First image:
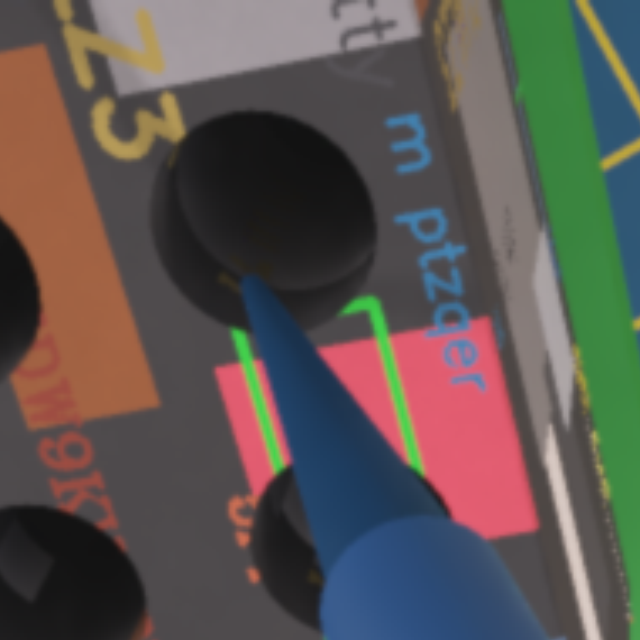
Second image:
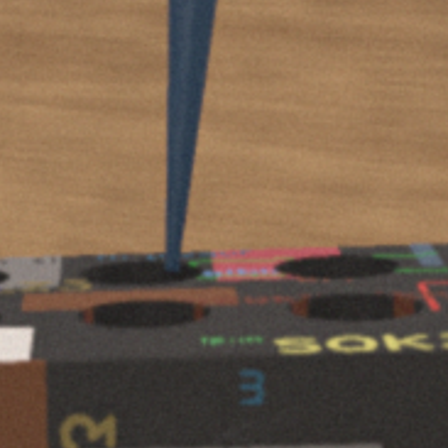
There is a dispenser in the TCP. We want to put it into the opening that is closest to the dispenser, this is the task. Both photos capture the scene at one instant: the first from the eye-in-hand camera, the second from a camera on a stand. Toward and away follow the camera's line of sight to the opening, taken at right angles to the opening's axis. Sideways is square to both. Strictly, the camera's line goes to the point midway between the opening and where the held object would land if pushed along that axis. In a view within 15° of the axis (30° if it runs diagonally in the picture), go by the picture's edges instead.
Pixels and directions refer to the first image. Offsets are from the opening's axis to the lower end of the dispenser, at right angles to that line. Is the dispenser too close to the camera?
No.
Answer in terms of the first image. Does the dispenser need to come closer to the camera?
Yes.
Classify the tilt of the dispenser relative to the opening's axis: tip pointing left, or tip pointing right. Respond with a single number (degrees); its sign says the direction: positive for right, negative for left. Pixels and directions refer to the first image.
-16.5
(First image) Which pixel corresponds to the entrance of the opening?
(263, 226)
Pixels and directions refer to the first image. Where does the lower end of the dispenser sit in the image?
(252, 286)
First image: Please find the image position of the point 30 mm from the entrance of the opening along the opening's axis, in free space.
(187, 379)
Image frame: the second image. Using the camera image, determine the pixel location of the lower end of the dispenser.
(171, 271)
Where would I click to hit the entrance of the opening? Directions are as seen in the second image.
(141, 273)
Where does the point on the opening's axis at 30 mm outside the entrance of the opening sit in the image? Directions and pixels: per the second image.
(139, 25)
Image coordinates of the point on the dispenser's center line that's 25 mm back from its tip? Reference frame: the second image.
(187, 68)
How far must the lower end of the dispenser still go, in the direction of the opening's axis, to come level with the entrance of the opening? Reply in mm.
0 mm
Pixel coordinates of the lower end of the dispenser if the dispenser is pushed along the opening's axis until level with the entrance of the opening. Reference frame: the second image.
(171, 274)
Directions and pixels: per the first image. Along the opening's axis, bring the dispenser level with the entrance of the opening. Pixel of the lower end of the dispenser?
(253, 284)
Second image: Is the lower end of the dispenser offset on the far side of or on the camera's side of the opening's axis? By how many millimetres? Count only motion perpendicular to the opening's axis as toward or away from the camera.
Camera's side, 2 mm
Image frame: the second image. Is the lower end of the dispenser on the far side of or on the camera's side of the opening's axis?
Camera's side
